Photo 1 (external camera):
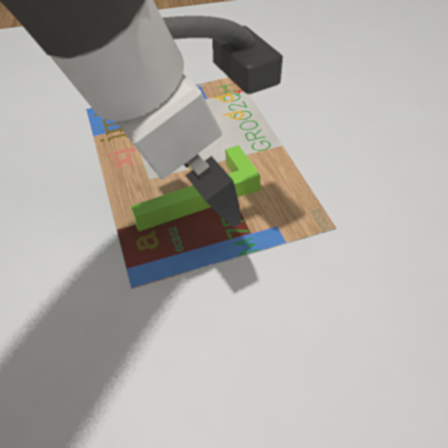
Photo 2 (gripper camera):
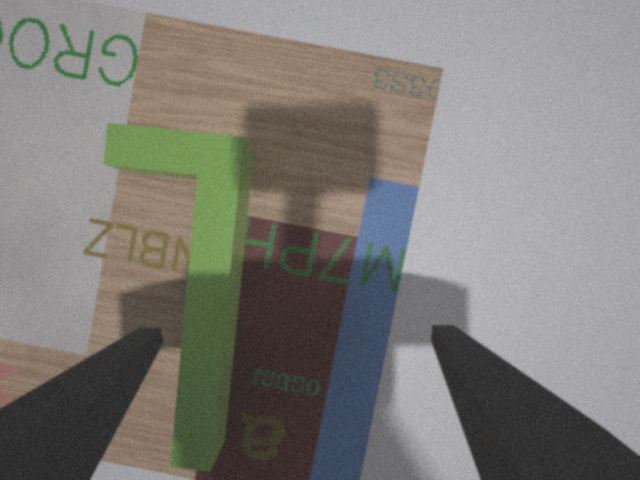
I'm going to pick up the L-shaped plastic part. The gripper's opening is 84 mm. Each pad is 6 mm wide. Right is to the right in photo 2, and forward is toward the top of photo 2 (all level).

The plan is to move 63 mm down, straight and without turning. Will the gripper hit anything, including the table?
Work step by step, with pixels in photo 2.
Path of the gripper's tip: (295, 332) to (306, 296)
Height above the table: 51 mm to -11 mm
After 30 mm, a finger hits the L-shaped plastic part at (187, 318).
Answer: Yes.
